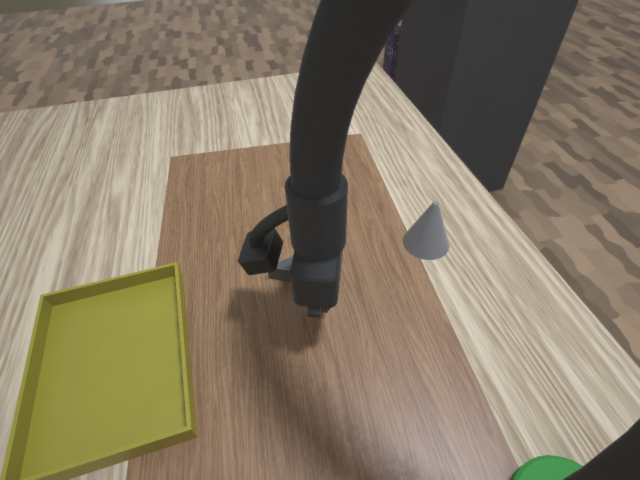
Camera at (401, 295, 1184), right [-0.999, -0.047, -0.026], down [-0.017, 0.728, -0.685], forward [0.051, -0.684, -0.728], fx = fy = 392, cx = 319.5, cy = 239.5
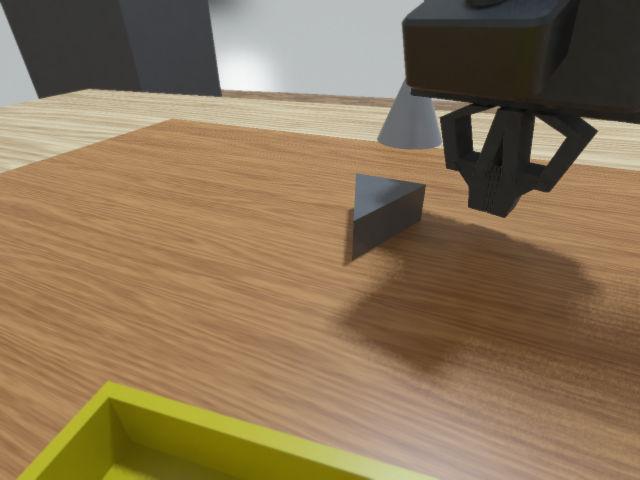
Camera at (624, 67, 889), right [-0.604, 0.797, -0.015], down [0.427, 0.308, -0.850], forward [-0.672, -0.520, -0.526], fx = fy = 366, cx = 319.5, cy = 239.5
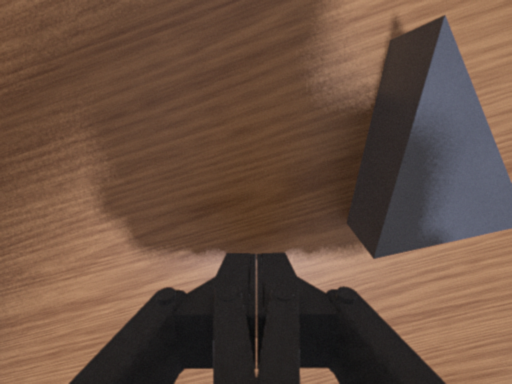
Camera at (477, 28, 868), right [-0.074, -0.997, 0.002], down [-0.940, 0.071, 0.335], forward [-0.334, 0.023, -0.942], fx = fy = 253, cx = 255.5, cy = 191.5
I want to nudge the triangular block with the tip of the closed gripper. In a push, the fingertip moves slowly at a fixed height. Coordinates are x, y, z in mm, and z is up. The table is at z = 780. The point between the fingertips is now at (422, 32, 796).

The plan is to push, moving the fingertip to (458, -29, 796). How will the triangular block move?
It slides, and turns counterclockwise by about 40° (seen from above).
